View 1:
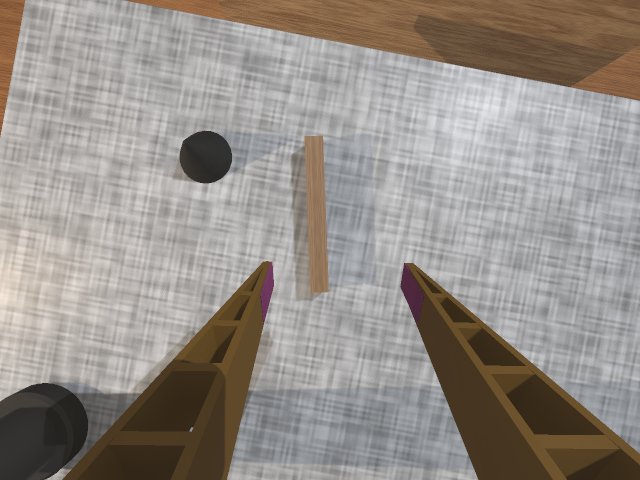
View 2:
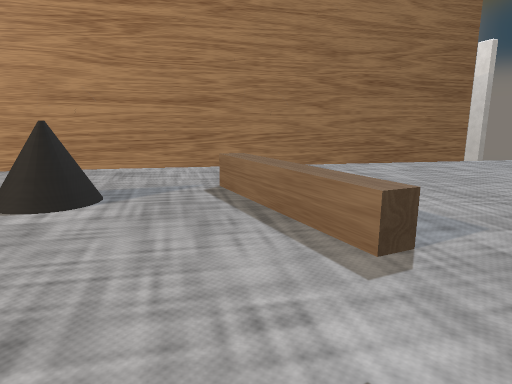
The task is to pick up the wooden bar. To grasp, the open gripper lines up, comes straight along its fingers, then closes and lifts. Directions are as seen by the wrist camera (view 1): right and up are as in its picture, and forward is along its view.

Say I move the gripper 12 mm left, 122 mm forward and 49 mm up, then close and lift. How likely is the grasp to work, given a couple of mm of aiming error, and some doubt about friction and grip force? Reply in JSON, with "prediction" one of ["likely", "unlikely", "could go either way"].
{"prediction": "likely"}

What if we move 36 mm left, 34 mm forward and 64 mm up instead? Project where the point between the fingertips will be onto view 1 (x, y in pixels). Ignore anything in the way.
(279, 169)

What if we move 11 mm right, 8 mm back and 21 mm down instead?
(360, 318)

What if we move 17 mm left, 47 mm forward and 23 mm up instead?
(309, 232)

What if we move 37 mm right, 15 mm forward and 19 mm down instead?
(399, 304)

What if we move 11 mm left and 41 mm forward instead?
(317, 266)

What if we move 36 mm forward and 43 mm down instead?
(334, 332)

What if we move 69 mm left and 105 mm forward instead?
(254, 259)

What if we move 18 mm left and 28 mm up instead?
(303, 221)
